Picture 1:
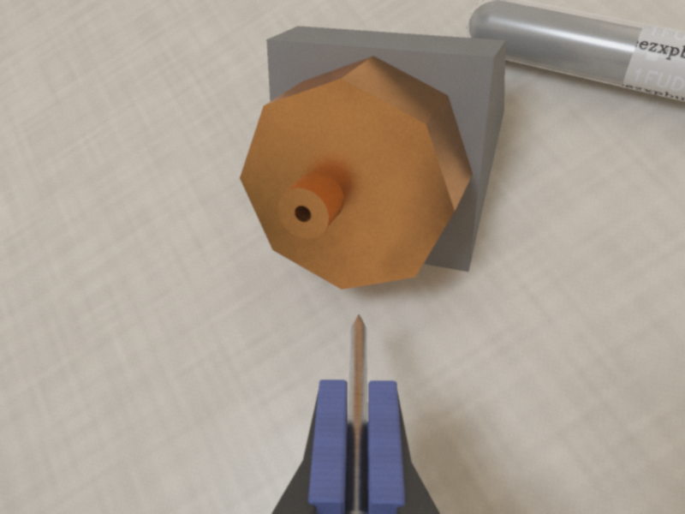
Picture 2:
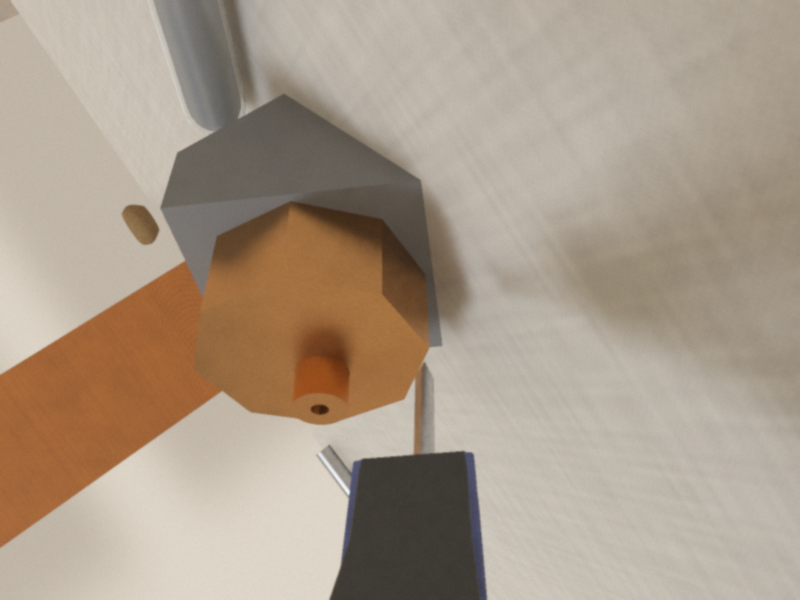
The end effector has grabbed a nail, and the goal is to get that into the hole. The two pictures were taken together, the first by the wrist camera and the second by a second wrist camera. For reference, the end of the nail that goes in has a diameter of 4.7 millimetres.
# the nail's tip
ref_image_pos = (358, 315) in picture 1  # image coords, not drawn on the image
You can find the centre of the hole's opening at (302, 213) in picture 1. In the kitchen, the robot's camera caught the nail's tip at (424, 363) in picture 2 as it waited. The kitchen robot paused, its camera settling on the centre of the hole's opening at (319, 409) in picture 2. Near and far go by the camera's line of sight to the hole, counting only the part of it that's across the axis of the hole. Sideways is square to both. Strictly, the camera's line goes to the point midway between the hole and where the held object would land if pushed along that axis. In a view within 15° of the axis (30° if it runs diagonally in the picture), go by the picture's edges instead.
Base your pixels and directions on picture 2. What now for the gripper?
Swing the nail's tail end 3.2 deg right and 18.2 deg to the far side, pivoting on its leading end. Shift the nail 27.0 mm left and 21.5 mm to the far side. Then slide it straight in.
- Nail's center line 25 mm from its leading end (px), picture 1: (358, 371)
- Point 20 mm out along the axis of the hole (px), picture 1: (271, 246)
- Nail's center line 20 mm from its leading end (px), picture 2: (424, 413)
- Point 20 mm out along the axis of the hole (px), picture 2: (315, 476)
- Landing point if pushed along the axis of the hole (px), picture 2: (424, 362)
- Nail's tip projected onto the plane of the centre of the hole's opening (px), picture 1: (359, 314)
